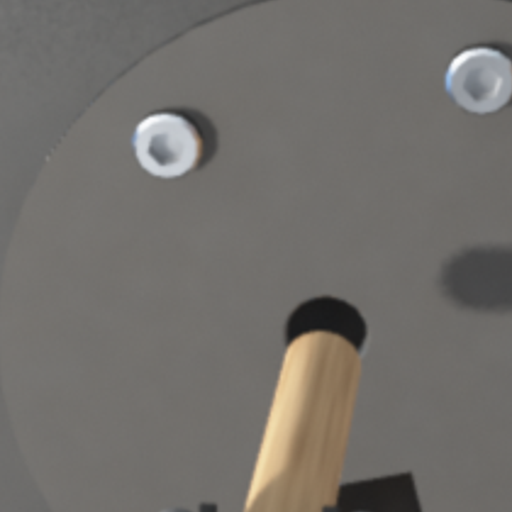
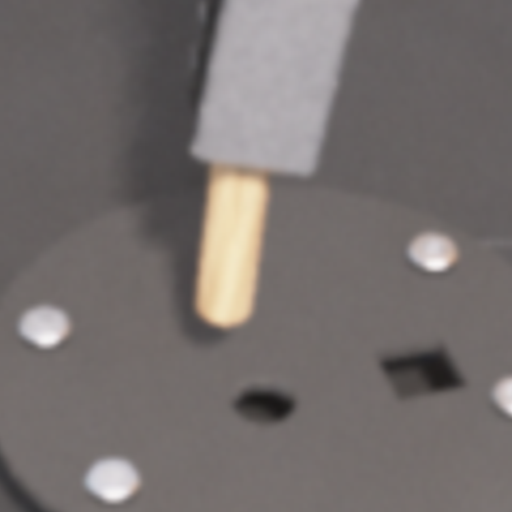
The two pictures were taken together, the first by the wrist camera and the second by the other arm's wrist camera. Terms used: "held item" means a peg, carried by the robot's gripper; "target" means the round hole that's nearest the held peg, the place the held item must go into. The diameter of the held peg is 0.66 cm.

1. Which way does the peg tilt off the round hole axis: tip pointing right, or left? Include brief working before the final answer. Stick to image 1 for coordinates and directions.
Tip at (323, 364)
10 mm back along its center line: (307, 434)
If it were straight, that would be at (317, 429)
The difference has a component of 9.9 px left
At about 12.38 px/mm, that's 9.9 / 12.38 = 0.8 mm
Its rear end leans asin(0.8 / 10) = 5° that way, so its tip points right
So: Right
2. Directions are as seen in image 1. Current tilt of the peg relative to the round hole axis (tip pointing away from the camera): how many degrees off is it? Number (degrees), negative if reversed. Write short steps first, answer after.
If it were straight, the peg would be seen about 30° from end-on
It's seen about 35° from end-on
Its rear end leans 35 - 30 = 5° farther from the camera, so its tip points closer to the camera
So: -5
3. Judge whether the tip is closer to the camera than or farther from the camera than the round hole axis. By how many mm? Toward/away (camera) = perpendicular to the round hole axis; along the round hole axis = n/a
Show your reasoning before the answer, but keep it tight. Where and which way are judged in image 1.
Image 1: tip at (323, 364), round hole at (326, 334)
Image 2: tip at (223, 304), round hole at (263, 401)
Let g be the gap along the axis, d the offset away from image 1's camera, and s the offset to the right in image 1
s ≈ -0.1 mm
In image 1 it looks 2.6 mm out along the axis: 0.49 g + 0.87 d = 2.6
In image 2 it looks 11.0 mm out along the axis: 0.76 g + 0.04 d + 0.65 s = 11.0
Solving: g = 14.8 mm, d = -5.4 mm
So: Closer, 5.4 mm
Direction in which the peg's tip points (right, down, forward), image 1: [0.13, -0.34, 0.93]
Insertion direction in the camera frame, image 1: [0.05, -0.29, 0.96]
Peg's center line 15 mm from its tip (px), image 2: (236, 206)
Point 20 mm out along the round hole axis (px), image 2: (270, 269)
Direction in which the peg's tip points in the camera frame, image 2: [-0.10, 0.55, 0.83]
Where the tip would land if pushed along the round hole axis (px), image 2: (220, 400)
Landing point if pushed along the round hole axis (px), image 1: (330, 283)
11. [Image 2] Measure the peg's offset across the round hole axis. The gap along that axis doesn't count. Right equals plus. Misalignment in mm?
-5.5 mm
